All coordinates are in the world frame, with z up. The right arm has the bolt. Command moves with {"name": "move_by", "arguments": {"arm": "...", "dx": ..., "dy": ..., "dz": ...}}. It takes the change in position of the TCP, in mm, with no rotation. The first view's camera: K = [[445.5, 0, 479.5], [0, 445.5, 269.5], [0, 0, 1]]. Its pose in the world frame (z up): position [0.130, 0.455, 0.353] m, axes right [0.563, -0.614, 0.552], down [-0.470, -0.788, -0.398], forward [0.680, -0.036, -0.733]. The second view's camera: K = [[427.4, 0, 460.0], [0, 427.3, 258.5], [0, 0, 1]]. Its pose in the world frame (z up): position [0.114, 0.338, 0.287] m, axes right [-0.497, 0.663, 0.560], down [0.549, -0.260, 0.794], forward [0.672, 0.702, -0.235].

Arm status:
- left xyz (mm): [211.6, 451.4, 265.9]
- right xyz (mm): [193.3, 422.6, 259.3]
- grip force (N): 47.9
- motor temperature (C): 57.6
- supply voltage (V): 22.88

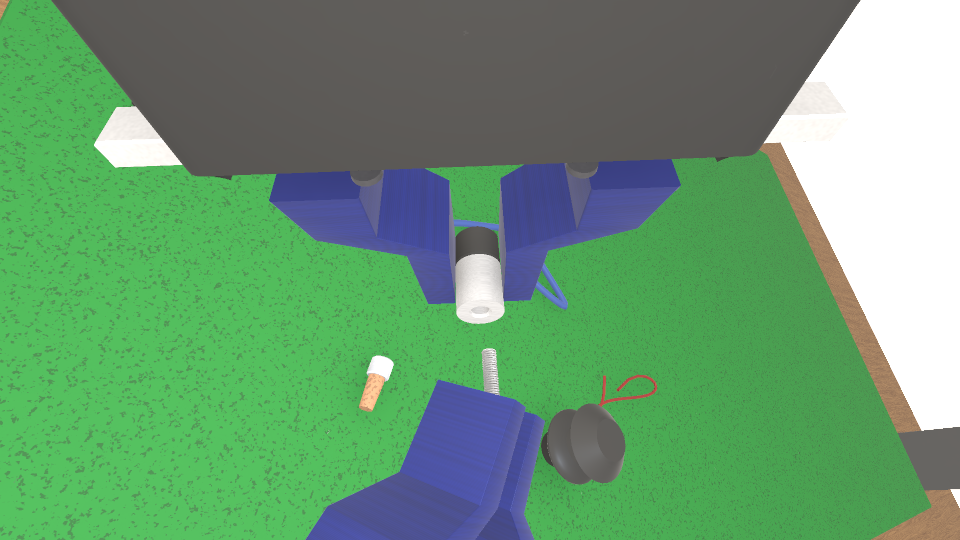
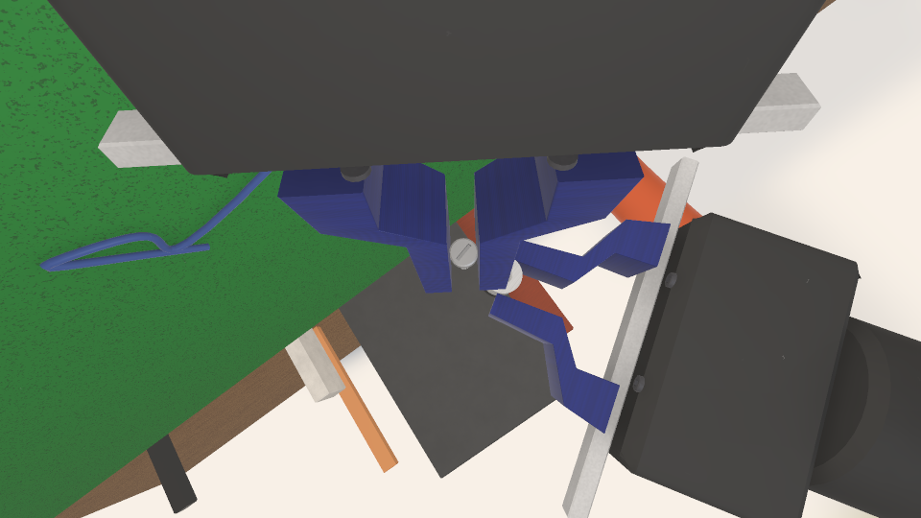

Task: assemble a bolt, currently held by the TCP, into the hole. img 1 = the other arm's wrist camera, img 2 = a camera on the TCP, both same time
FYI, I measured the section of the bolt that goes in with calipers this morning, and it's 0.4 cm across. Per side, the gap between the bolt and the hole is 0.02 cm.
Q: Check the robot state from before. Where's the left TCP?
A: [211.6, 451.4, 265.9]
